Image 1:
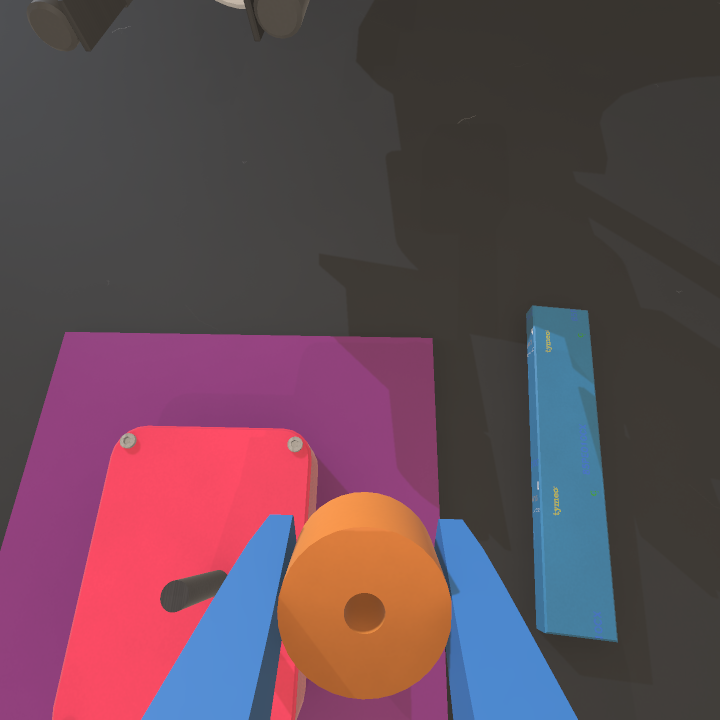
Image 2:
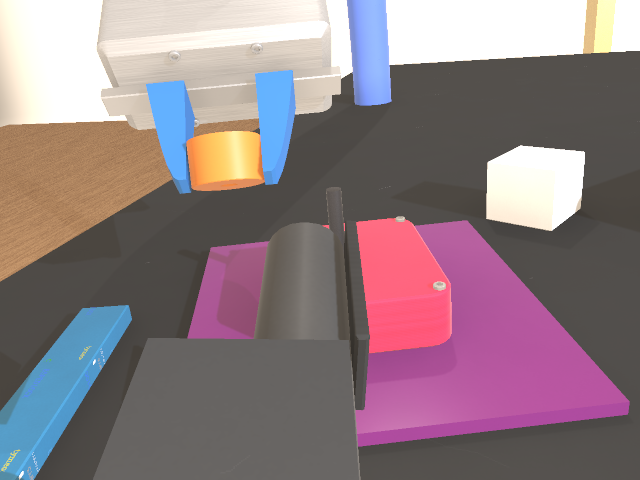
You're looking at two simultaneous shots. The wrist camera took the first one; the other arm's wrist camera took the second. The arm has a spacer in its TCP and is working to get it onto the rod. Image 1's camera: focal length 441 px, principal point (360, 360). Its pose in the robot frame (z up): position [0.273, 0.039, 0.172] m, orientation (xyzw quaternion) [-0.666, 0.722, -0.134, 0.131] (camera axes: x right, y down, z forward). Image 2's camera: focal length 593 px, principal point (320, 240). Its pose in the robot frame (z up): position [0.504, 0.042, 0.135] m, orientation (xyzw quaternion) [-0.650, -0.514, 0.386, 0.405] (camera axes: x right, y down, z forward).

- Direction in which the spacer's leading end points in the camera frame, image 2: [0.12, 0.99, -0.02]
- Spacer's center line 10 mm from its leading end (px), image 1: (364, 586)
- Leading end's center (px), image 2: (229, 185)

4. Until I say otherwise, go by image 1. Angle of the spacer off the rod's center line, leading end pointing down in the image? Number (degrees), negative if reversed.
-23

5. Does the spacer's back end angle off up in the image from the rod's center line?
No

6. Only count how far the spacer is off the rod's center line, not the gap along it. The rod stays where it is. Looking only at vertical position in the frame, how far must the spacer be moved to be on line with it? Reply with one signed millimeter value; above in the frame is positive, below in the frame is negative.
-8 mm

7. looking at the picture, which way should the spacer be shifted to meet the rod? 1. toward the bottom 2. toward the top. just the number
1
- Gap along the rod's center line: 0.9 cm
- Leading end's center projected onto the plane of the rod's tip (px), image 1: (364, 558)
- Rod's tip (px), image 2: (333, 189)
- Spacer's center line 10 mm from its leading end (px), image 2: (226, 160)
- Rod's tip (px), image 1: (174, 596)
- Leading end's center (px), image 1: (364, 561)
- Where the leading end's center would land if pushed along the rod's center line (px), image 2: (232, 205)
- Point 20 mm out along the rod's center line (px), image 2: (329, 143)

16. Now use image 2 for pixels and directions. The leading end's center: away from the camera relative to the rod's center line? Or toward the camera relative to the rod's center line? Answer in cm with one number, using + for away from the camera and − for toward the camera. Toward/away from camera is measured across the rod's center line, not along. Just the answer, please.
-0.8

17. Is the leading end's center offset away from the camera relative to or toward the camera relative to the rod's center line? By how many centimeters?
0.8 cm toward
